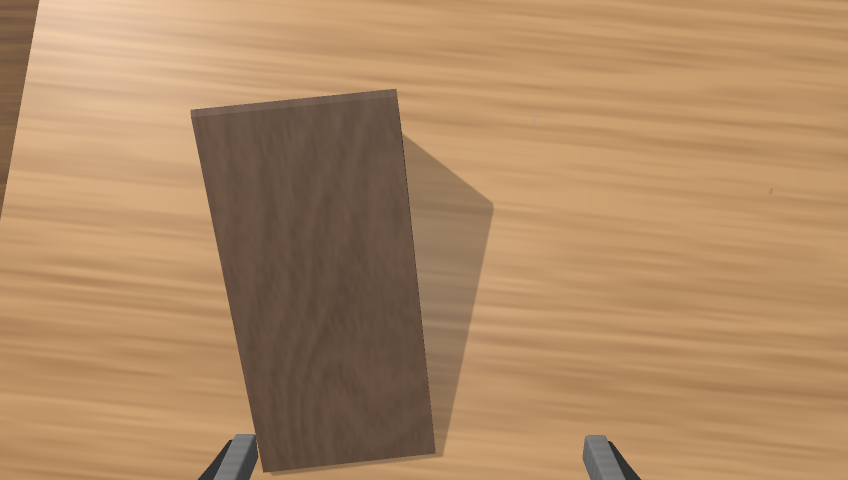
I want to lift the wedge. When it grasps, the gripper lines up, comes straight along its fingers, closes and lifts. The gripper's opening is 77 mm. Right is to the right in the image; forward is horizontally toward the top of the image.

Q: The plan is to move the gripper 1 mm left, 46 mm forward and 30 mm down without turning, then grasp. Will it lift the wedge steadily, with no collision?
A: No.

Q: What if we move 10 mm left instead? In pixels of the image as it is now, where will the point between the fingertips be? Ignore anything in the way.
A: (376, 445)
